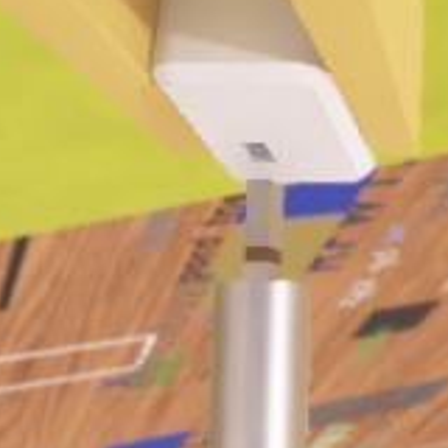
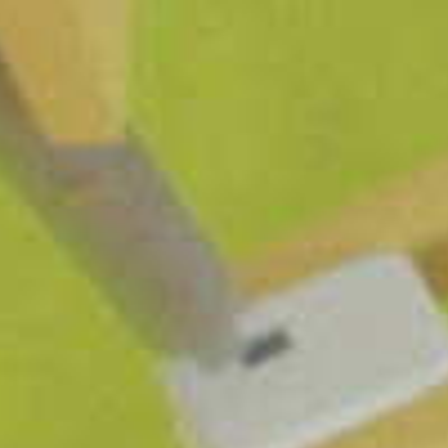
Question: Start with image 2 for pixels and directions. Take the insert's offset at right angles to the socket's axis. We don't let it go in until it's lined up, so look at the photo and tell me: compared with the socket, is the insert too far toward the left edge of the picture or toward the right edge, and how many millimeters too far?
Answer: Toward the left edge, 3.9 mm
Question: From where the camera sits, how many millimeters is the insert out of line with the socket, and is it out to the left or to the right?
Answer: 3.9 mm, to the left
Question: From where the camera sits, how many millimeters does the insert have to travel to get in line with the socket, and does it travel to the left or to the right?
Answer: 3.9 mm, to the right
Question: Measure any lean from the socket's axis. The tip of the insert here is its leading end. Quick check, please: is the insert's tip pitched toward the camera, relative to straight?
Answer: No
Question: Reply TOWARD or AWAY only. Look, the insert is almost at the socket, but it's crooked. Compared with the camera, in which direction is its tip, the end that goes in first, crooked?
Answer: AWAY
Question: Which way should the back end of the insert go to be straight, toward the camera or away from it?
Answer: Away from the camera, by 2°.
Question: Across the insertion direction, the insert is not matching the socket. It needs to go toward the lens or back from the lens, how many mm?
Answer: Back from the lens, 1.0 mm.
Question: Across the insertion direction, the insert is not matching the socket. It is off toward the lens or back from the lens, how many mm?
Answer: Toward the lens, 1.0 mm.
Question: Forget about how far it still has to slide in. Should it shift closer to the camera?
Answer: No
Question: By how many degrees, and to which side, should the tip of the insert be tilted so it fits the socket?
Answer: 12° to the left
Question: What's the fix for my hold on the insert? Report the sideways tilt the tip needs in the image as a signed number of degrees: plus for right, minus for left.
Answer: -12°
